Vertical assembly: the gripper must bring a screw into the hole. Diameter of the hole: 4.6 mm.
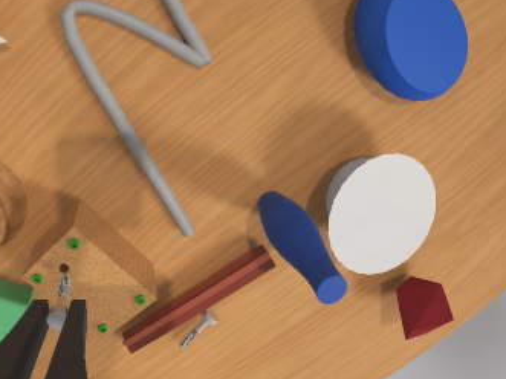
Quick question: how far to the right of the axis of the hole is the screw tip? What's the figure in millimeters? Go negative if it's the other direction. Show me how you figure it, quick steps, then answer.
Tip at [65, 279], hole at [63, 269]
Gap along the axis ≈ 6.6 mm
Pushed straight in, it lands at [67, 270]
Its miss has a component of 4.5 px to the right
Scale that way ≈ 2.27 px/mm
Offset = 4.5 / 2.27 = 2.0 mm
So: 2.0
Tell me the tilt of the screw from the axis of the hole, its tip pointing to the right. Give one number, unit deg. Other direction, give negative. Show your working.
Tip at [65, 279]
20 mm back along its center line: [61, 306]
If it were straight, that would be at [59, 307]
The difference has a component of 1.6 px to the right
At about 2.58 px/mm, that's 1.6 / 2.58 = 0.6 mm
Its rear end leans asin(0.6 / 20) = 2° that way, so its tip points to the left
So: -2
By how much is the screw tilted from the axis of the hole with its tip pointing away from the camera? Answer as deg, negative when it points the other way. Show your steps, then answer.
Tip at [65, 279]
20 mm back along its center line: [61, 306]
If it were straight, that would be at [59, 307]
The difference has a component of 1.3 px nearer to the camera
At about 2.02 px/mm, that's 1.3 / 2.02 = 0.6 mm
Its rear end leans asin(0.6 / 20) = 2° that way, so its tip points further from the camera
So: 2
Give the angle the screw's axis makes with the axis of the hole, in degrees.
3
